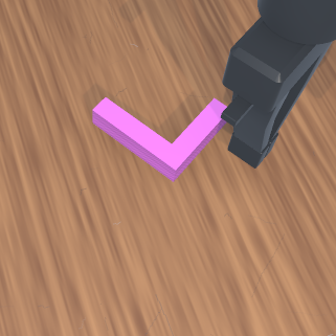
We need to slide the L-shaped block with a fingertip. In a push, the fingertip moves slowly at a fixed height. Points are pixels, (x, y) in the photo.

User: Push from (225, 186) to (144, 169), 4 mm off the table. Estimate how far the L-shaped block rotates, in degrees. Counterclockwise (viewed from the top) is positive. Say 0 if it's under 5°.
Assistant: -26
